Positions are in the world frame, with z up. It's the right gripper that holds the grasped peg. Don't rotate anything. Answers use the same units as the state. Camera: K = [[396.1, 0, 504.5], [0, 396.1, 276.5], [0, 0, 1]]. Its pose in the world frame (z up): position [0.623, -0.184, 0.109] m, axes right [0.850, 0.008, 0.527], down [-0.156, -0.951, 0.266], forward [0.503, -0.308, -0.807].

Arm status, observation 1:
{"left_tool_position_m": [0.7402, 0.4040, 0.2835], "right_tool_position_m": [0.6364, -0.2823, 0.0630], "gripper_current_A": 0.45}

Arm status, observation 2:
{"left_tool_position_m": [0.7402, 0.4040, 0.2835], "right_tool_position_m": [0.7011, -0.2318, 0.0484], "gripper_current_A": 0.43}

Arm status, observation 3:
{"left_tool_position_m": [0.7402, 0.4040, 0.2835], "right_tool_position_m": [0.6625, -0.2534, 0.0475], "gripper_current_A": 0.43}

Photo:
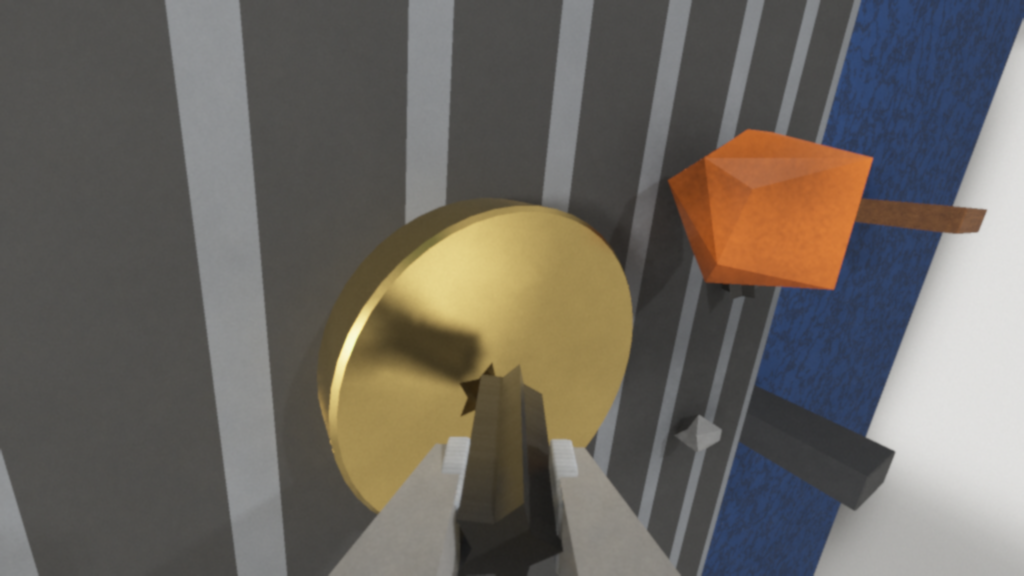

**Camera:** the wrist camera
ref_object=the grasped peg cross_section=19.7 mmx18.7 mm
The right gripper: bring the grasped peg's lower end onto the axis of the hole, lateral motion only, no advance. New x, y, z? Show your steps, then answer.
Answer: Now at [0.6625, -0.2534, 0.0475]
Move by [-0.0023, -0.0057, 0.0000]
x: 0.6625 - 0.0023 = 0.6602
y: -0.2534 - 0.0057 = -0.2591
z: 0.0475 + 0.0000 = 0.0475
=> [0.6602, -0.2591, 0.0475]

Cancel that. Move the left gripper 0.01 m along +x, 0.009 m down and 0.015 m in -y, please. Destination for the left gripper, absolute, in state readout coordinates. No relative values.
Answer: [0.7502, 0.3890, 0.2745]

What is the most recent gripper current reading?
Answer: 0.43 A

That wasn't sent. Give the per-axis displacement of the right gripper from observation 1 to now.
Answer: [0.0261, 0.0289, -0.0155]
